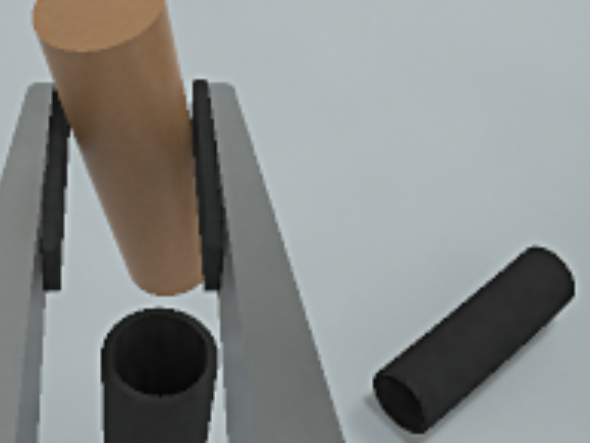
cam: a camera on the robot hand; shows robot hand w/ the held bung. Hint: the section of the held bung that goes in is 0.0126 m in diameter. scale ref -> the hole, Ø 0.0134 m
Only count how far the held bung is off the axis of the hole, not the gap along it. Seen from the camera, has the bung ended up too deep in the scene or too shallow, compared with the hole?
Too deep

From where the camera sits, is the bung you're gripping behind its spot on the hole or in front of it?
Behind

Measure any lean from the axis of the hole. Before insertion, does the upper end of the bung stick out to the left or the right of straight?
left

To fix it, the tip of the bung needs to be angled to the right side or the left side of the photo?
It needs to be angled to the left side.

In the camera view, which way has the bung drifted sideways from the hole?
To the right

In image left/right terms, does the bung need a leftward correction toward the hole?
Yes

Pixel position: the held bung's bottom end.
[170, 259]

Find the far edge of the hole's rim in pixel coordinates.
[162, 314]

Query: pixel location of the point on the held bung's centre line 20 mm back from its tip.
[140, 155]

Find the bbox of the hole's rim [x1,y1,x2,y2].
[111, 314, 208, 396]

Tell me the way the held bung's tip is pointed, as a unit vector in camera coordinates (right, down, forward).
[0.20, 0.72, 0.67]

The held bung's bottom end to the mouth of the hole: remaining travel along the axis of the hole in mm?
20 mm

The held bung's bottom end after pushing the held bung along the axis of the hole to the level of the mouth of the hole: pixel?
[165, 342]

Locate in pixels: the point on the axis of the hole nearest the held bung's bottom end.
[164, 272]

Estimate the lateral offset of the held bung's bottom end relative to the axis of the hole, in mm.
2
